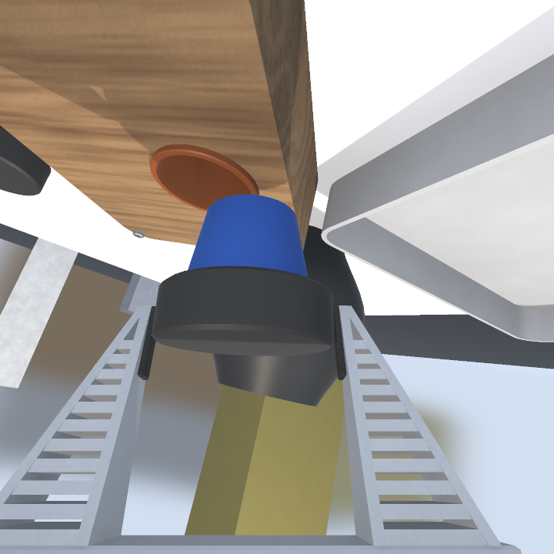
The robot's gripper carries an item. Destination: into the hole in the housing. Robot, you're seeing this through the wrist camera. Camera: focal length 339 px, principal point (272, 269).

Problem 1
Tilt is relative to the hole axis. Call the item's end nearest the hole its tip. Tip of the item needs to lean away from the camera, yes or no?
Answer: No
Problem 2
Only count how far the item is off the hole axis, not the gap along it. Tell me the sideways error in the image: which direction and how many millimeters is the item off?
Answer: Right, 16.6 mm
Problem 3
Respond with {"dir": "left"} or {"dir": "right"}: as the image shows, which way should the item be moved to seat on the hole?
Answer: {"dir": "left"}
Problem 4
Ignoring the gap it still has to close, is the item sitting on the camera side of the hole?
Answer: Yes
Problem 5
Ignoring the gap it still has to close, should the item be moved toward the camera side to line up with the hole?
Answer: No
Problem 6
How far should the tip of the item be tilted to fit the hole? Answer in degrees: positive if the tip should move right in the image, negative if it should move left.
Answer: +10°
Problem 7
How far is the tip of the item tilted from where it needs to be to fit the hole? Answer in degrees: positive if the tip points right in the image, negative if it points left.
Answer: -10°
